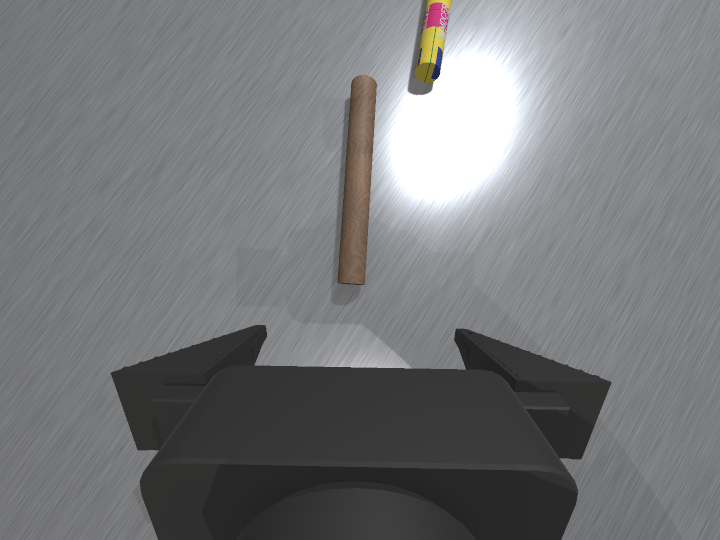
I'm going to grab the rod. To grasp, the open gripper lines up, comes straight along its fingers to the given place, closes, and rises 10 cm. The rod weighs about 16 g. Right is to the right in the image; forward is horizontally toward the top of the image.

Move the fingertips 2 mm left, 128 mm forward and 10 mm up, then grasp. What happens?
The fingers miss it, and close on air.
